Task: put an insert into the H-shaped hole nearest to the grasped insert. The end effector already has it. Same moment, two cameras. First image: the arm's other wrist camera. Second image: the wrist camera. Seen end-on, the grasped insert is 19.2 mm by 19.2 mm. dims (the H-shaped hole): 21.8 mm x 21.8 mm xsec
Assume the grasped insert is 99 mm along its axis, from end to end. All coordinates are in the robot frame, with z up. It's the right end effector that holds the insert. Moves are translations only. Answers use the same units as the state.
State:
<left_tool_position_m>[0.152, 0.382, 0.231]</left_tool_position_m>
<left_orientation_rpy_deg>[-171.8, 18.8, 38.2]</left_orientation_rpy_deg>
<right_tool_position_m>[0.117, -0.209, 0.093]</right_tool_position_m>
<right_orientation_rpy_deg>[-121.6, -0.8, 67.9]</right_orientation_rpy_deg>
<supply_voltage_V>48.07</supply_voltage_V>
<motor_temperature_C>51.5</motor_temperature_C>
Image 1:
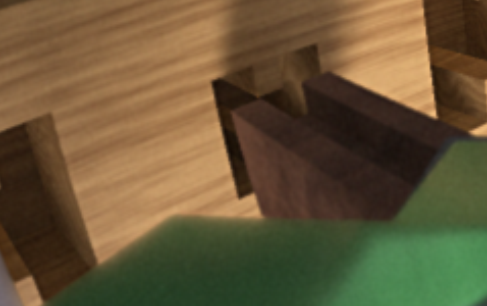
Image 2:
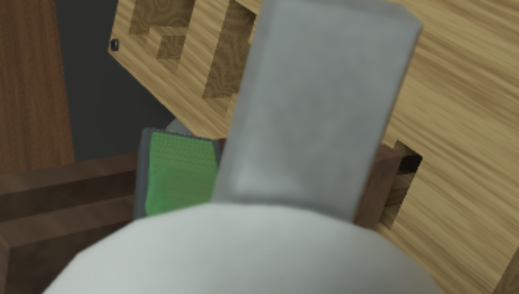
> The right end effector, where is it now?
[0.117, -0.209, 0.093]
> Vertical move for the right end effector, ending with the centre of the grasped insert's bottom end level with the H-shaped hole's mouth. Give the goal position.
[0.117, -0.209, 0.086]
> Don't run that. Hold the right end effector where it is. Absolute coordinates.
[0.117, -0.209, 0.093]
